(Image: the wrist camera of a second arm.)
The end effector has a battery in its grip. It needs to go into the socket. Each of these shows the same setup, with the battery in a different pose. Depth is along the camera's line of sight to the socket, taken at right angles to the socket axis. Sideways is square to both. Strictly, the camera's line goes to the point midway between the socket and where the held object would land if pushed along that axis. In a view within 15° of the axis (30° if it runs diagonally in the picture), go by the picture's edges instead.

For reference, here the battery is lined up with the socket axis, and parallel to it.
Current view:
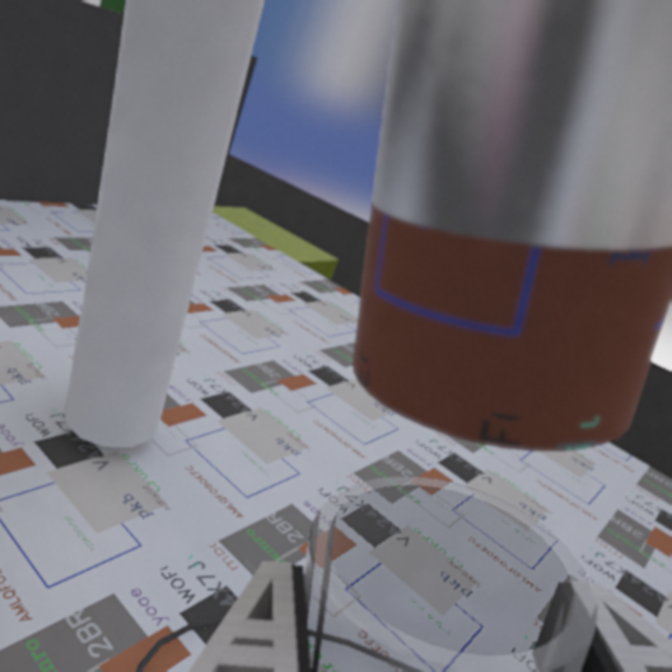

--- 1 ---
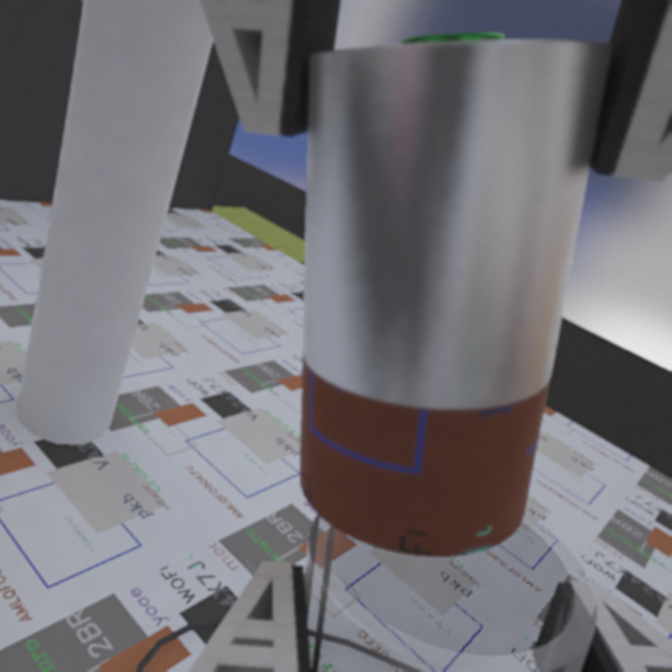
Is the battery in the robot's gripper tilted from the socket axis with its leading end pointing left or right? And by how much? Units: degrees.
right, 3 degrees
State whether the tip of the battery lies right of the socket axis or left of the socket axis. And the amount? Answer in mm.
left, 7.1 mm
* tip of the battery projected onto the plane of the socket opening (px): (401, 518)
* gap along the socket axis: 6.3 mm

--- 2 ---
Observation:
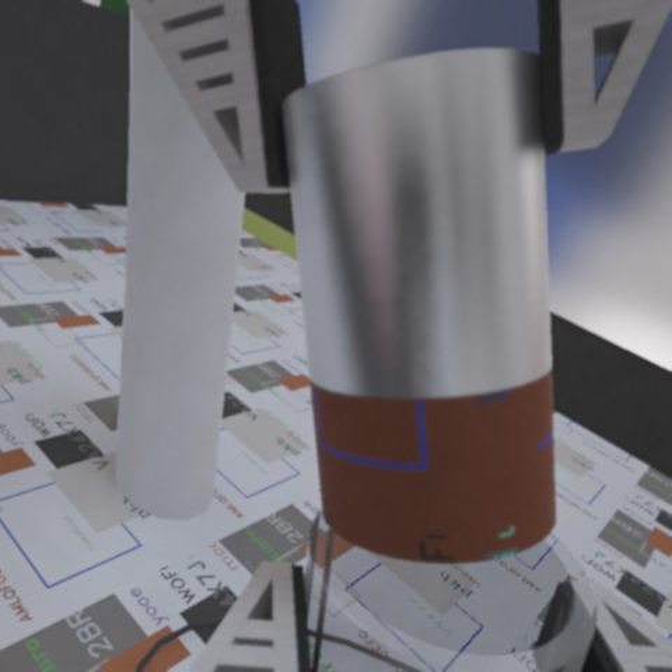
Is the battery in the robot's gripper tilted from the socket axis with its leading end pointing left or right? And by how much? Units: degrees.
right, 13 degrees
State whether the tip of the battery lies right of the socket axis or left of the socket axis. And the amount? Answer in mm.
left, 3.0 mm
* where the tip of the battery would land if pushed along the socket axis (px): (428, 531)
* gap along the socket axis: 4.5 mm

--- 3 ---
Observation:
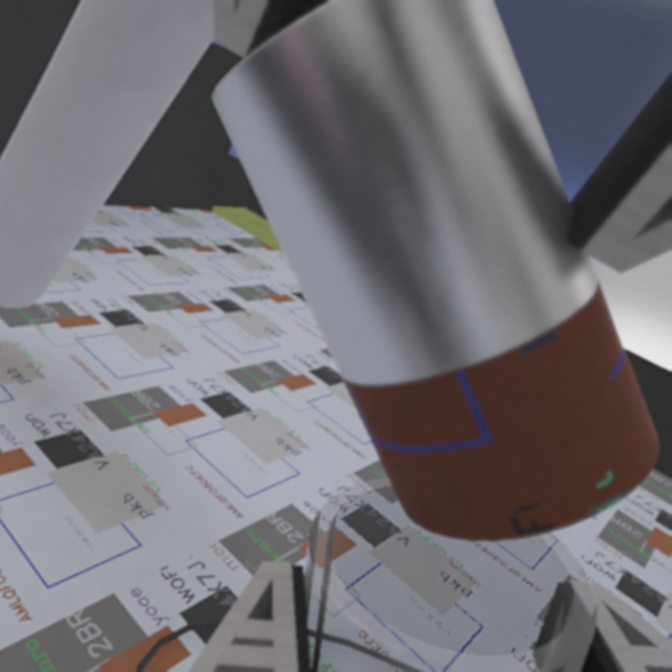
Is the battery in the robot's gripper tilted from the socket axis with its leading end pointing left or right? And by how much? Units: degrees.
right, 30 degrees
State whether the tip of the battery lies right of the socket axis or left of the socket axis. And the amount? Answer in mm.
right, 6.4 mm
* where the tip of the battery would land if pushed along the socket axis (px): (493, 557)
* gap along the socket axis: 16.0 mm

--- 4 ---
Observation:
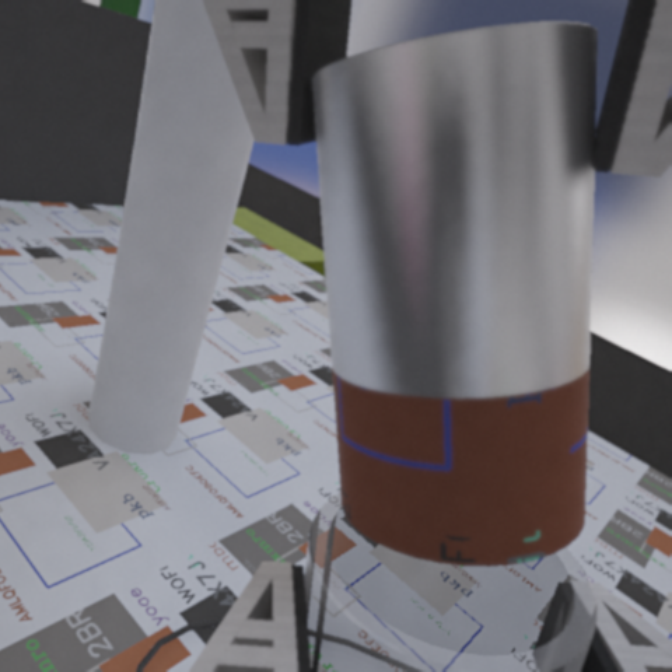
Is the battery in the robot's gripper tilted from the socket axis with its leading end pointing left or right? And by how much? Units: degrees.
right, 11 degrees
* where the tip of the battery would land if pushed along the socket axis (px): (447, 540)
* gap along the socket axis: 6.9 mm

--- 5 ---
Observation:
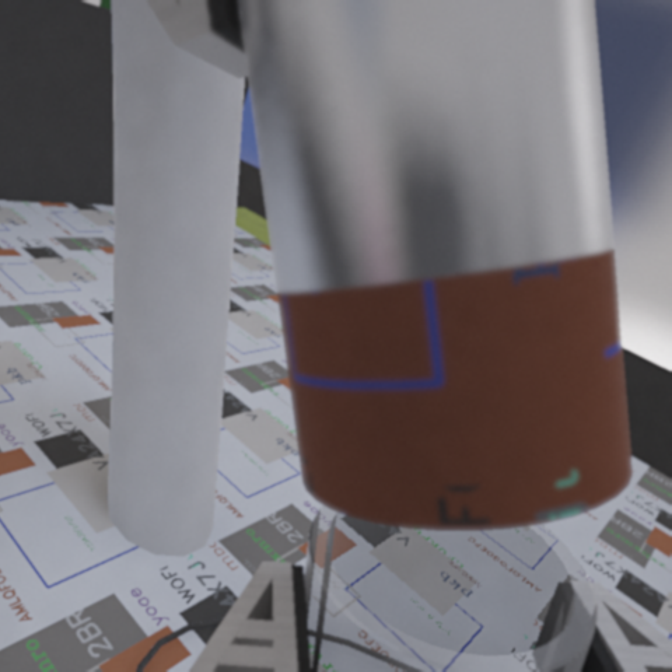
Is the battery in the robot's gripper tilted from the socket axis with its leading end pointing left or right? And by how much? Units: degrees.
right, 16 degrees
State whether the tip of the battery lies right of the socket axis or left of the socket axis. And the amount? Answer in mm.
left, 1.1 mm
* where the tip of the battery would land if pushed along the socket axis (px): (418, 634)
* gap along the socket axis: 24.7 mm

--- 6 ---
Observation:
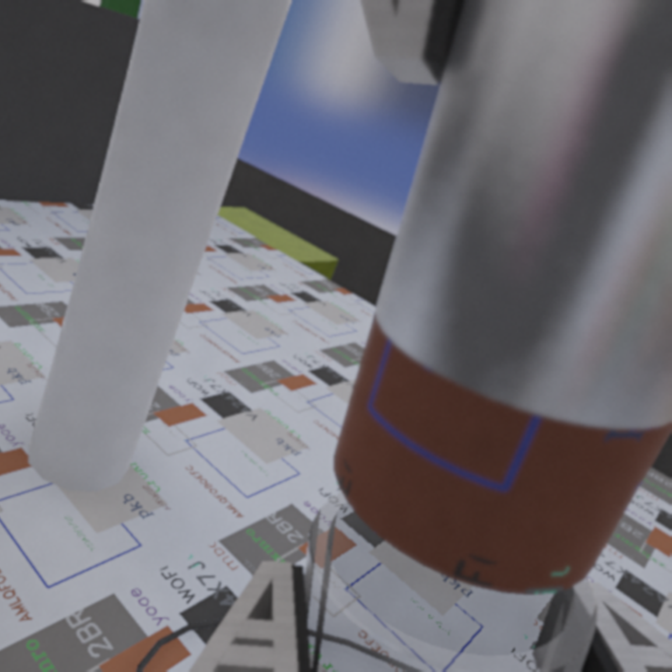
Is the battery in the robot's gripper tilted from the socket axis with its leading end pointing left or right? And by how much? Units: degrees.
left, 8 degrees
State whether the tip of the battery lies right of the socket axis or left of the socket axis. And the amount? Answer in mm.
left, 0.1 mm
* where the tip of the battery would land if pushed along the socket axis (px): (439, 579)
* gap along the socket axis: 14.5 mm

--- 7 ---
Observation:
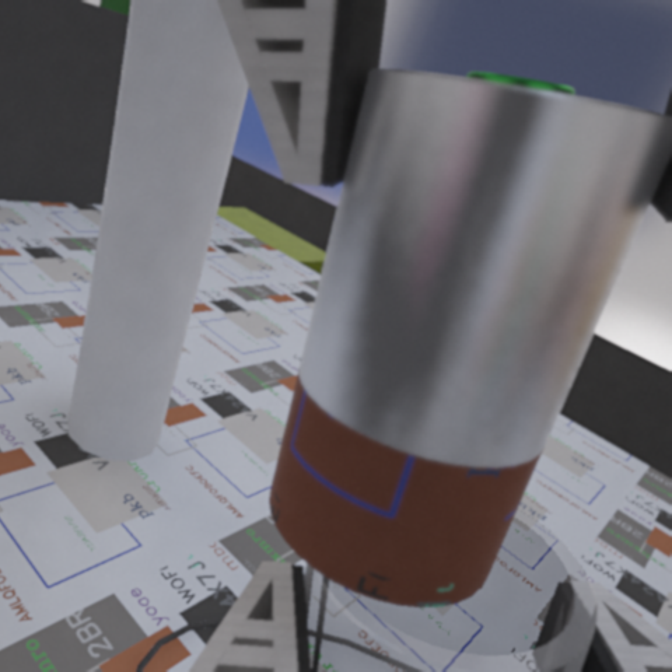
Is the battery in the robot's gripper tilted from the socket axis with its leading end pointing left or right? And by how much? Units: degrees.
left, 7 degrees
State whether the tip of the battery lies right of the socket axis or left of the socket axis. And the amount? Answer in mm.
left, 10.3 mm
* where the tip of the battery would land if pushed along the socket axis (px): (374, 534)
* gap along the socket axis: 2.3 mm
